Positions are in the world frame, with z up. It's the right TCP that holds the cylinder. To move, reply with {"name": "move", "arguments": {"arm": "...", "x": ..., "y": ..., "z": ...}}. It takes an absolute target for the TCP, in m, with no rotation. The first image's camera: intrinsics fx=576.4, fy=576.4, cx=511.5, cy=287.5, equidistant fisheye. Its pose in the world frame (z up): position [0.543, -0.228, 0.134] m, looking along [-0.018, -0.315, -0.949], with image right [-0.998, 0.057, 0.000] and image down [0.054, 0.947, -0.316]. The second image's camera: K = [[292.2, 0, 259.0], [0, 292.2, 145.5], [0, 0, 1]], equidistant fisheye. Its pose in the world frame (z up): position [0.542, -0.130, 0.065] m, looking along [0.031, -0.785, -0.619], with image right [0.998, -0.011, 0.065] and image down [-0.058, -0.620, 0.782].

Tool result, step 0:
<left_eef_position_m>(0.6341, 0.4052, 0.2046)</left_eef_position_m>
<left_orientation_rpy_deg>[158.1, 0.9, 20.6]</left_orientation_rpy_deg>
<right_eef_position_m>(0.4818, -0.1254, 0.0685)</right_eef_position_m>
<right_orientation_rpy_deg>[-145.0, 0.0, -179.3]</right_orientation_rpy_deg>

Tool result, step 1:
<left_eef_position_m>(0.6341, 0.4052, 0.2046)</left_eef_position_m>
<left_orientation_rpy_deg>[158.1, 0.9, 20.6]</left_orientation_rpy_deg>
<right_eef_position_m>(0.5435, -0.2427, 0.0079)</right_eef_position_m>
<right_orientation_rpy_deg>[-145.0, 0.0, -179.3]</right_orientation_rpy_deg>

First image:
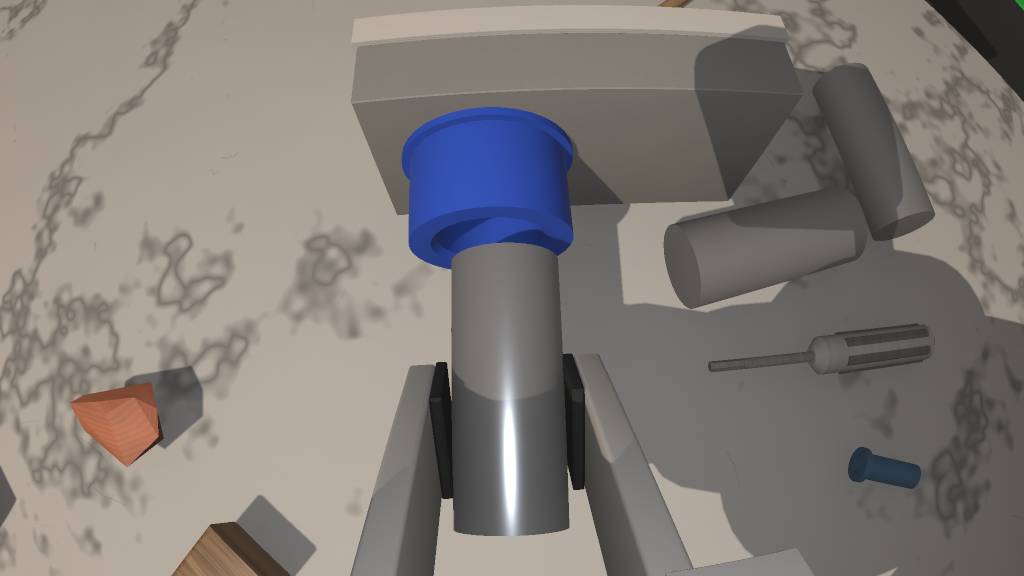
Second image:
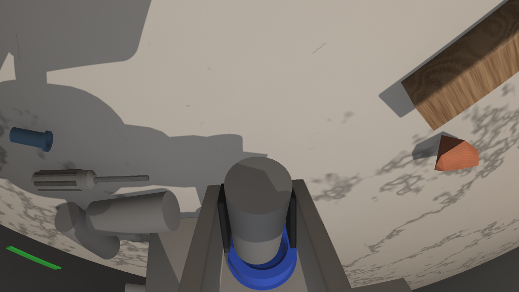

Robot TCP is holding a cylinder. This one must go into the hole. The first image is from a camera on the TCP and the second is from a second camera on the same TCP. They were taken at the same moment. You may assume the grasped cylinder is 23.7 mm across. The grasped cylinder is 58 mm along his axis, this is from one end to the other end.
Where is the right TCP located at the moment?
(0.5435, -0.2427, 0.0079)
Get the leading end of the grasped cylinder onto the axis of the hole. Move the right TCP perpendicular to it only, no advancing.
{"name": "move", "arguments": {"arm": "right", "x": 0.5463, "y": -0.2427, "z": 0.0080}}
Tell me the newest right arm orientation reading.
[-145.0, 0.0, -179.3]
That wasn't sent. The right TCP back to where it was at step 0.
{"name": "move", "arguments": {"arm": "right", "x": 0.4818, "y": -0.1254, "z": 0.0685}}
